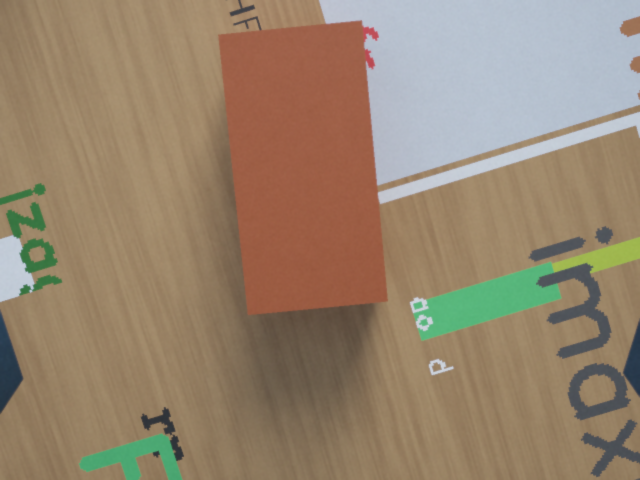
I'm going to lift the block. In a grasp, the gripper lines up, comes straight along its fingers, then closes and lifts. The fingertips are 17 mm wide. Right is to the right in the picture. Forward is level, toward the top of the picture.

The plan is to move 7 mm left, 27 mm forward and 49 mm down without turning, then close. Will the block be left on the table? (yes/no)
yes

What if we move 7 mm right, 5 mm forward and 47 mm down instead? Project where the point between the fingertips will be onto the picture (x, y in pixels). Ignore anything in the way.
[347, 276]

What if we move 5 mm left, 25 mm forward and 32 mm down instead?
[298, 196]
